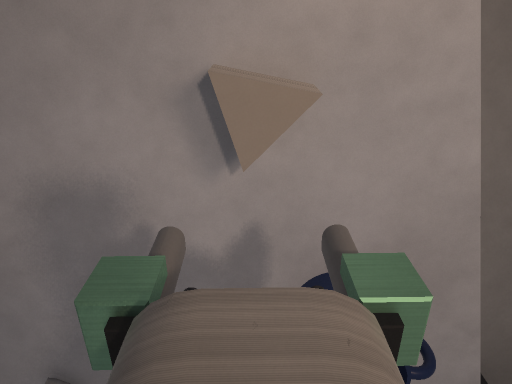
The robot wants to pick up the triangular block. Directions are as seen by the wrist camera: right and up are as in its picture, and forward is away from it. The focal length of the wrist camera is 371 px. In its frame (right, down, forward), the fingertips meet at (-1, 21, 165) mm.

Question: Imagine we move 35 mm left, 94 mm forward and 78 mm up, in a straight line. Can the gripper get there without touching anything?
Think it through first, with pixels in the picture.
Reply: Path of the gripper's tip: (253, 240) to (204, 110)
Height above the table: 140 mm to 21 mm
After 108 mm, a finger hits the triangular block at (260, 132).
Answer: No
